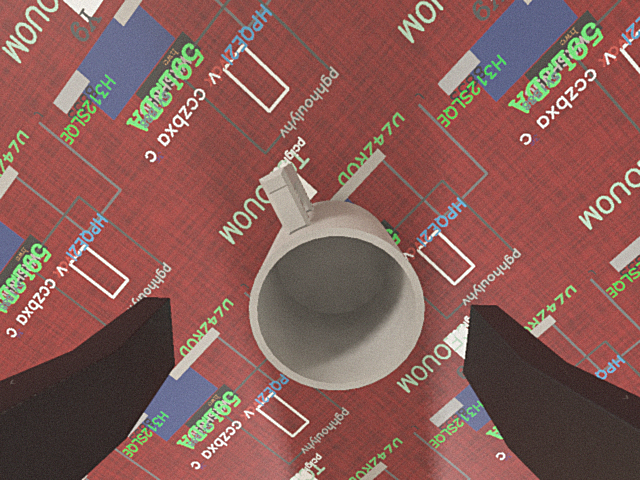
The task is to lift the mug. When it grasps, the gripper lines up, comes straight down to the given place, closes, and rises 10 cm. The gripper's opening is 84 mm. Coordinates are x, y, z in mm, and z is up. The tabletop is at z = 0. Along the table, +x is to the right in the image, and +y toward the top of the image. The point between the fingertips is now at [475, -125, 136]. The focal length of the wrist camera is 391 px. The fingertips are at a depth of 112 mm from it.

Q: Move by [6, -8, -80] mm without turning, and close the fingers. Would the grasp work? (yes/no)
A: yes
